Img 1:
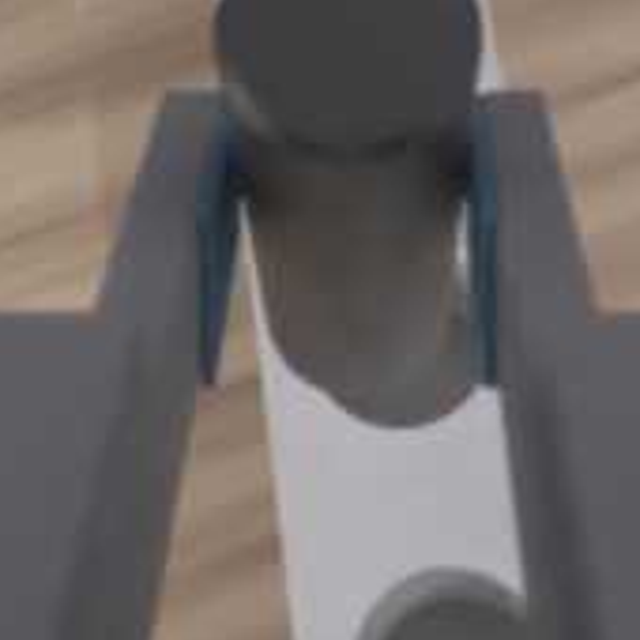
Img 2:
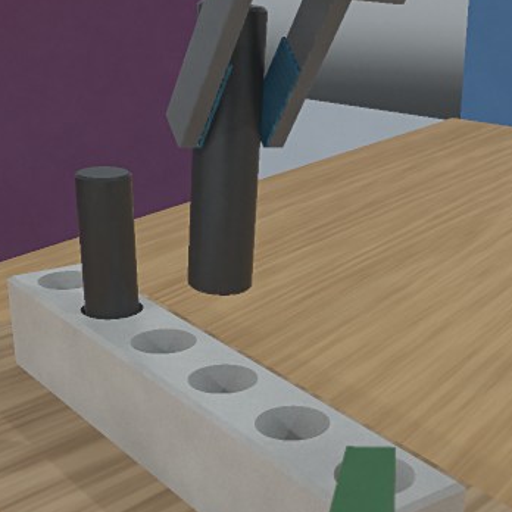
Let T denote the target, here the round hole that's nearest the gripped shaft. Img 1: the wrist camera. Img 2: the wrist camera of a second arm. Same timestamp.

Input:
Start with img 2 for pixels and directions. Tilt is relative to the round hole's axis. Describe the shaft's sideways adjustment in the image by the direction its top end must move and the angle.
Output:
Left, 4°
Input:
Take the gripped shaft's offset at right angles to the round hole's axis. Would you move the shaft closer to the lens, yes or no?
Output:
No
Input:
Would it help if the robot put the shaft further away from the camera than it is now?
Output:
Yes
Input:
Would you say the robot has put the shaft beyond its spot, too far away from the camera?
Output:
No
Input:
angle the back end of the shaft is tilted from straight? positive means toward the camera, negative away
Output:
-2°
